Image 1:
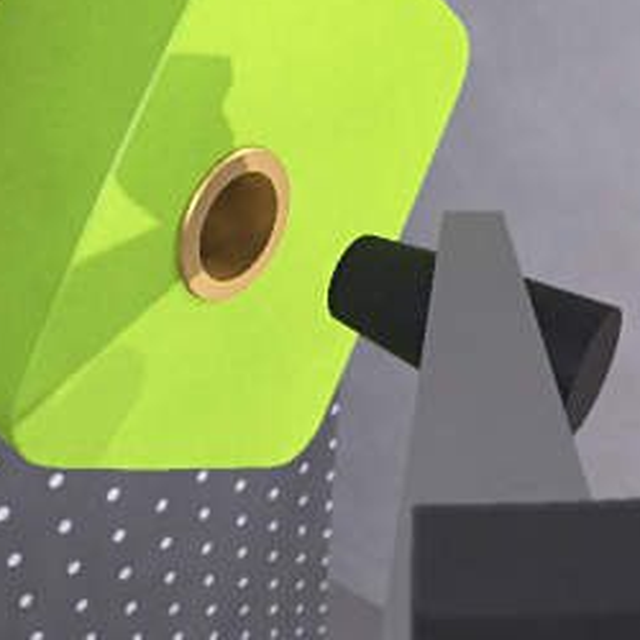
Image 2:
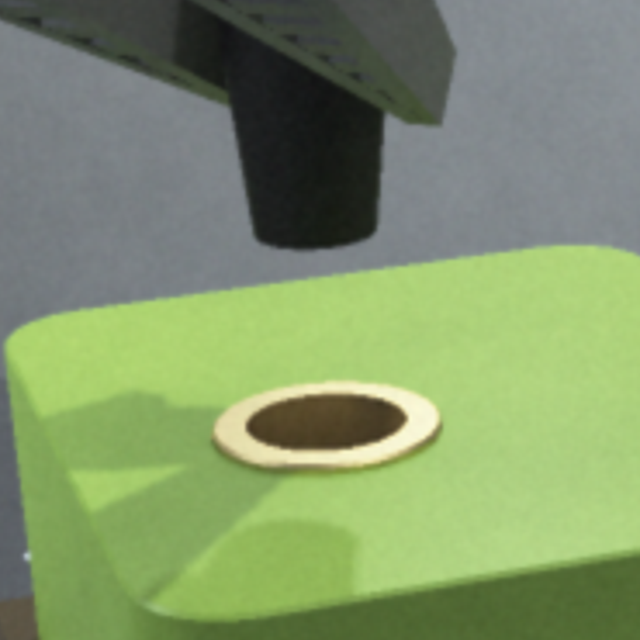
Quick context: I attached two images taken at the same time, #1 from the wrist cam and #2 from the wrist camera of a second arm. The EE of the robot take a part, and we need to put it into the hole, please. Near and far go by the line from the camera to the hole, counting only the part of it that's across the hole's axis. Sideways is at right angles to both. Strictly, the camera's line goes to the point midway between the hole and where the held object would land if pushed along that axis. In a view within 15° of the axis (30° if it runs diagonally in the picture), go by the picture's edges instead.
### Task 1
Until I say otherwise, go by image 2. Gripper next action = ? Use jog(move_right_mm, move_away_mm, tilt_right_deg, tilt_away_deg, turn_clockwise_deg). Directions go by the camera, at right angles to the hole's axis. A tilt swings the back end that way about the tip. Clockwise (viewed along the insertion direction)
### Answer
jog(0.0, -0.3, 0, 0, 0)
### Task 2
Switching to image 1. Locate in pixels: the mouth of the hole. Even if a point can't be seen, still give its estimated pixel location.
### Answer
(239, 227)
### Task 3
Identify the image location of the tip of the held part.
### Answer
(355, 277)
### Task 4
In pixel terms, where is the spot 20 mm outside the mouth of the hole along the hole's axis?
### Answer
(349, 277)
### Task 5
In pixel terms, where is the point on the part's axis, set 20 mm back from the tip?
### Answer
(483, 331)
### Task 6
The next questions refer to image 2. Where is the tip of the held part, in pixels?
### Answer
(315, 231)
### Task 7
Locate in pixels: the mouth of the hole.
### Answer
(326, 421)
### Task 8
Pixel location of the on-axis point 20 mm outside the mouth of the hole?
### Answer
(316, 240)
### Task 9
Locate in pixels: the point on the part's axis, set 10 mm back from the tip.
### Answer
(310, 135)
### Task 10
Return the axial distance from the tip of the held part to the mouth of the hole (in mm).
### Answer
20.9
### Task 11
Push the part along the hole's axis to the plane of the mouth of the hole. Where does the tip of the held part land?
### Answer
(326, 420)
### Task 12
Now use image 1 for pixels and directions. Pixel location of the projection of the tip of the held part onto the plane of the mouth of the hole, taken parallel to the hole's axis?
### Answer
(240, 225)
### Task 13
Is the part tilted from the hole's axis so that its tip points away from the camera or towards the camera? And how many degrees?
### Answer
0.1° away
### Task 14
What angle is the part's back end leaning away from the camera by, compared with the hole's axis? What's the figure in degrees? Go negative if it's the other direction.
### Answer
-0.1
